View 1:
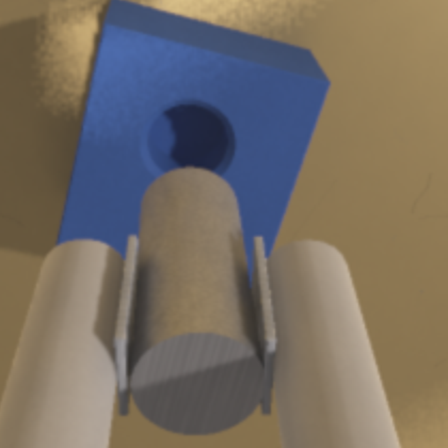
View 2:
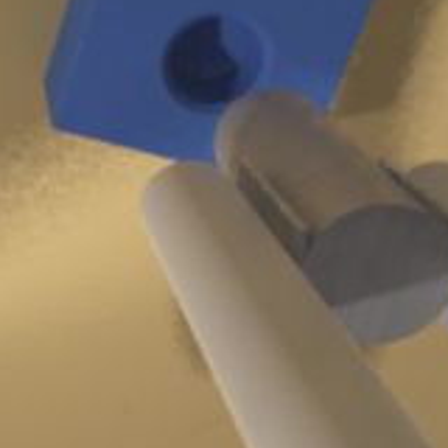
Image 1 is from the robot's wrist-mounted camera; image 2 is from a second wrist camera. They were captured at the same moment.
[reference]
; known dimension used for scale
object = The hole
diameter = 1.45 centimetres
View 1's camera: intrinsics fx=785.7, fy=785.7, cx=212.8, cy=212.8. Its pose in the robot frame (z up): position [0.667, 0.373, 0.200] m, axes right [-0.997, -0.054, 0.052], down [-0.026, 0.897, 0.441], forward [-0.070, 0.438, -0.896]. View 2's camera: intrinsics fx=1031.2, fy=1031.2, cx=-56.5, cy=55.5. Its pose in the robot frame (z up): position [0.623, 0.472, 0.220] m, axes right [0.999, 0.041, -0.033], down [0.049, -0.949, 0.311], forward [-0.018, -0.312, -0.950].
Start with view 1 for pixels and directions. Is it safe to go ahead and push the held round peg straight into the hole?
Not yet. Tilt the held round peg's rear end 4° toward the viewer, pivoting on its tip. Shift the held round peg 0.9 mm away from the viewer. Then guide it straight in.
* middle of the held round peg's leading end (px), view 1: (189, 211)
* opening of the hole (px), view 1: (187, 145)
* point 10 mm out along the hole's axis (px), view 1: (189, 167)
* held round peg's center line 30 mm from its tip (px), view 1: (196, 343)
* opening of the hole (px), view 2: (217, 63)
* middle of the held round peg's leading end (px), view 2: (270, 141)
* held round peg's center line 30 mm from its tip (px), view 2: (353, 243)
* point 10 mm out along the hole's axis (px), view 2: (233, 85)
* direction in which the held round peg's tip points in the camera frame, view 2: [0.03, -0.25, 0.97]
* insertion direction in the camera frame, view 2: [0.03, -0.31, 0.95]
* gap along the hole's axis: 28.6 mm
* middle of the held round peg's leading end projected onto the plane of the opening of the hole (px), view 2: (220, 68)
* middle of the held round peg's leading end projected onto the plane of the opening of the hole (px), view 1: (185, 140)
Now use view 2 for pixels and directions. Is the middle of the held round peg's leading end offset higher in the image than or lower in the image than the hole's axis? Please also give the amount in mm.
lower, 0.9 mm
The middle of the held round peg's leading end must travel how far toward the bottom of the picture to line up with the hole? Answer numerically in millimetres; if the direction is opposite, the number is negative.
-0.9
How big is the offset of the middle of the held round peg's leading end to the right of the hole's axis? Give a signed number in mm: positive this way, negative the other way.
0.4
